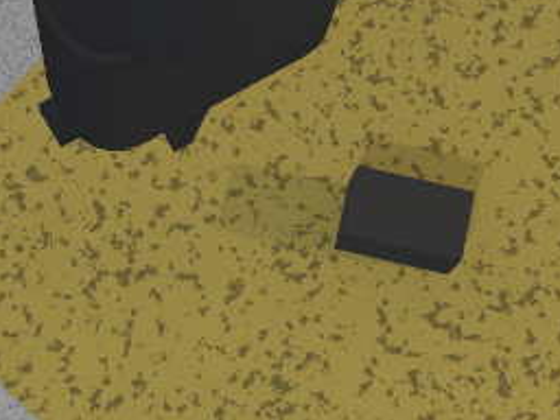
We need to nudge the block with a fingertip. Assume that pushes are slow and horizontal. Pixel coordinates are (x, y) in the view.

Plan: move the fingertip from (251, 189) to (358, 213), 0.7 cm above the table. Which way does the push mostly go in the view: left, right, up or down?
right

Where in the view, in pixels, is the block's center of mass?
(403, 220)

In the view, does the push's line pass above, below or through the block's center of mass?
Through it

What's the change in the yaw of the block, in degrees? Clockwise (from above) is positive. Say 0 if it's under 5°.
0
